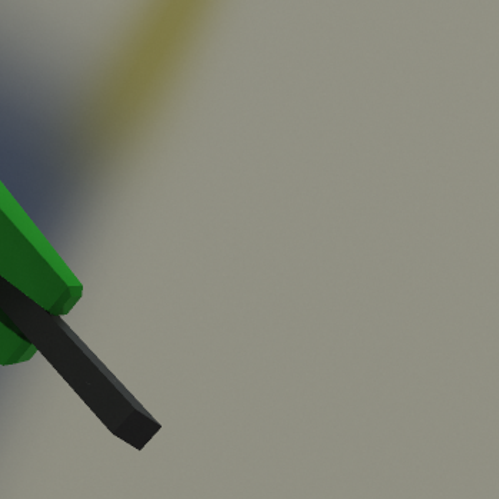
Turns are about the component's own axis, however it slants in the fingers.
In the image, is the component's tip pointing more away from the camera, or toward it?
Toward

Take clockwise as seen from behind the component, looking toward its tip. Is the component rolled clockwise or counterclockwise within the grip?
Counterclockwise
